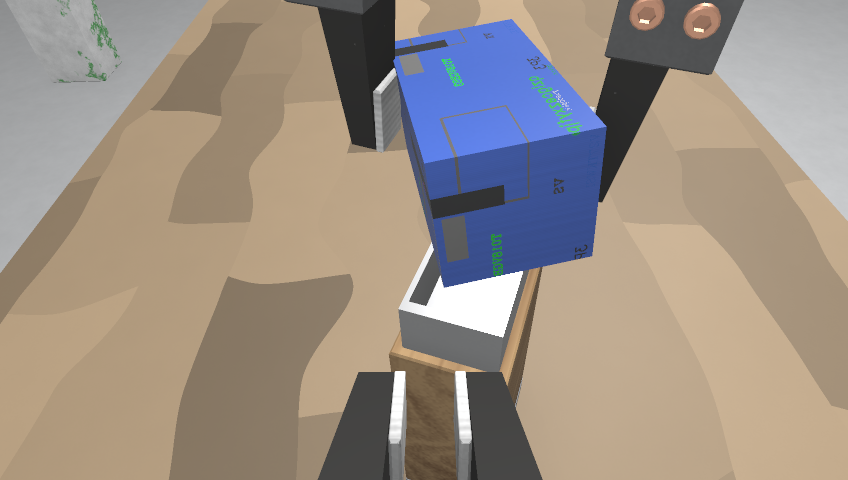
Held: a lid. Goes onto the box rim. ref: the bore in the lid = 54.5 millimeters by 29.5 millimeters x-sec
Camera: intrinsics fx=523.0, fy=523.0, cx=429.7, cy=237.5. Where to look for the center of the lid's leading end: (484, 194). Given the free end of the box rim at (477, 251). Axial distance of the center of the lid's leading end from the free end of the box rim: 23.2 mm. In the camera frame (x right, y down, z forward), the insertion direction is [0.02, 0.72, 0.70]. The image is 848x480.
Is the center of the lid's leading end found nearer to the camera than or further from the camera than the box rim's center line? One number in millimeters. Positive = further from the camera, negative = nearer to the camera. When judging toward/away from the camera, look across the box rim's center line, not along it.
-3
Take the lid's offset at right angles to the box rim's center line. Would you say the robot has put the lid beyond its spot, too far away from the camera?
No
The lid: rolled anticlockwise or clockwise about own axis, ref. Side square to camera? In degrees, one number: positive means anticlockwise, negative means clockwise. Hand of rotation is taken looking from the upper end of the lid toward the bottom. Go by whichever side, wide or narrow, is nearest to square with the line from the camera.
12
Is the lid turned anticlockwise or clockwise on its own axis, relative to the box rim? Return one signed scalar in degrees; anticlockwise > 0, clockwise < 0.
29
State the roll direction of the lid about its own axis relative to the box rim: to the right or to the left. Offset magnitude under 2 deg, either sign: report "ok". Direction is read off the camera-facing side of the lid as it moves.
right
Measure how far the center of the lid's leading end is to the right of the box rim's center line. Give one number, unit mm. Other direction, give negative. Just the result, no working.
1
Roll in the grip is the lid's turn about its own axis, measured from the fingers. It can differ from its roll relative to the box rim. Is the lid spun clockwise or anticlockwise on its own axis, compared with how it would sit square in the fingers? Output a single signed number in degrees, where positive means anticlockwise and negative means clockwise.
29
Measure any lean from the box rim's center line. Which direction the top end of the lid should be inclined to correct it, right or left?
It should be inclined to the right.
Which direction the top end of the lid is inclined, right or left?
It is inclined to the left.
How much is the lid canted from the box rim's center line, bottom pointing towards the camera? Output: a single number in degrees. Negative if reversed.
2
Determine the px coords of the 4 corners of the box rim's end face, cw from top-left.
(459, 187), (543, 203), (503, 337), (398, 309)
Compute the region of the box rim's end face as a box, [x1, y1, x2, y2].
[398, 187, 543, 337]
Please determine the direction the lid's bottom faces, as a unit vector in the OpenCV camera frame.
[0.12, 0.74, 0.66]
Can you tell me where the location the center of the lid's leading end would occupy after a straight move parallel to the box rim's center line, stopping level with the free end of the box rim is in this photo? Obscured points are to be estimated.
(480, 258)
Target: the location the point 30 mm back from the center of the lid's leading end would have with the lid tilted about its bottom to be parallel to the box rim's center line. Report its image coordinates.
(491, 83)
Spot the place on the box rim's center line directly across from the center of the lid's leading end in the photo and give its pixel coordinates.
(481, 187)
